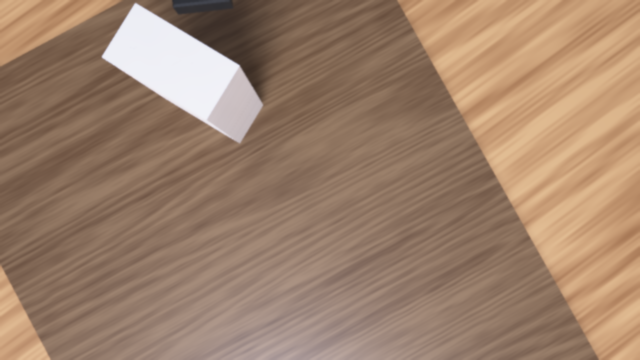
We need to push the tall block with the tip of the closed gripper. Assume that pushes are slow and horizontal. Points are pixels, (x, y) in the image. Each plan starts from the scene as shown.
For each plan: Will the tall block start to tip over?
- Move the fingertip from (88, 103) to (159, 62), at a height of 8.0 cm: Yes
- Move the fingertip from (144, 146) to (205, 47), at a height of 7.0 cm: Yes
